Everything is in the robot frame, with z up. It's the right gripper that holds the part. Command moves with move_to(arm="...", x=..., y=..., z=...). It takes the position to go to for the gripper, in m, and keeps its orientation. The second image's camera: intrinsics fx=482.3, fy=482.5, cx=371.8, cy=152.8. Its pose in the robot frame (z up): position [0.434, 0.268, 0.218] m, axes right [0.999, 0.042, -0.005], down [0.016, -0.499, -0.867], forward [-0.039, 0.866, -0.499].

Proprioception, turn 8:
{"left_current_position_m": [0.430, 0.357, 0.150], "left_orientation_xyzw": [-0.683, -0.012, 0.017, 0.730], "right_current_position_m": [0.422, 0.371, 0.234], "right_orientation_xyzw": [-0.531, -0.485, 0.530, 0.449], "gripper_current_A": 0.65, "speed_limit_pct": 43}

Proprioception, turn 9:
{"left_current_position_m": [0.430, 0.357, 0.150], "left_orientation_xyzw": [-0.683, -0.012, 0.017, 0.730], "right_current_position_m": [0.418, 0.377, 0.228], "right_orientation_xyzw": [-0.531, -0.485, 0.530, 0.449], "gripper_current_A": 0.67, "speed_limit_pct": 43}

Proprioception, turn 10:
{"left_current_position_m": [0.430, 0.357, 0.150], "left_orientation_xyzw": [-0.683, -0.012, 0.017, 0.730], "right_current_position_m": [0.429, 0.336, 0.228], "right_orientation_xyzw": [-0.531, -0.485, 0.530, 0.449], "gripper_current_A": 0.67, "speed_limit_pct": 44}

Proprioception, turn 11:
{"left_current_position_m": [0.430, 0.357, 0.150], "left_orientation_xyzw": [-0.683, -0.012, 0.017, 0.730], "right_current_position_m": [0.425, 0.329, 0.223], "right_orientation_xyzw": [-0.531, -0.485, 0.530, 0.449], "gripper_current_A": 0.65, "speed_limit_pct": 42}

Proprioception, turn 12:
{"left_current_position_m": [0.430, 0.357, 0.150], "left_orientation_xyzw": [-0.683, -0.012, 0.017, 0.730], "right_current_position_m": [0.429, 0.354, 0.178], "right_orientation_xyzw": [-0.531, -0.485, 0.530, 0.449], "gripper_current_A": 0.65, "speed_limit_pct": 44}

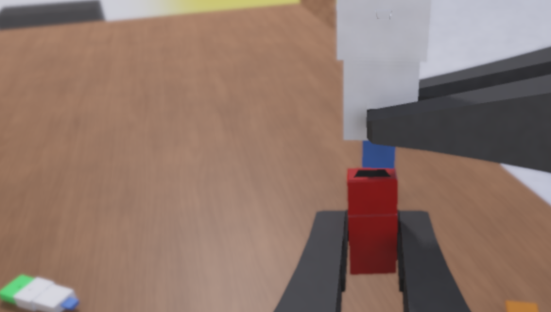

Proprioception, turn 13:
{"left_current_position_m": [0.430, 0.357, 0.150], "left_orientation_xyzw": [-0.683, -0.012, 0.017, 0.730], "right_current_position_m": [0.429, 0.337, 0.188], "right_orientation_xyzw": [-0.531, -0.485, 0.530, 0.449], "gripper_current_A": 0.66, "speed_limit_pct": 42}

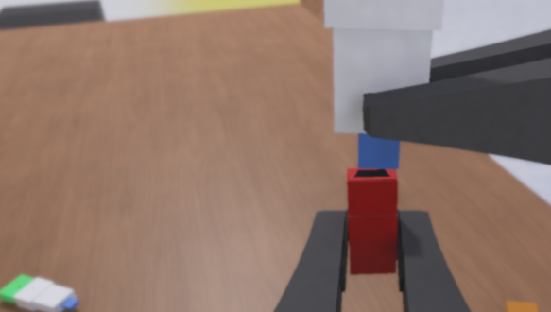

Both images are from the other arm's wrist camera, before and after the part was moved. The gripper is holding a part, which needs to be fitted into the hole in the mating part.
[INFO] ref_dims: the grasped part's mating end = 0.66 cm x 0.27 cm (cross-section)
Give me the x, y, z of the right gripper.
[0.429, 0.337, 0.188]
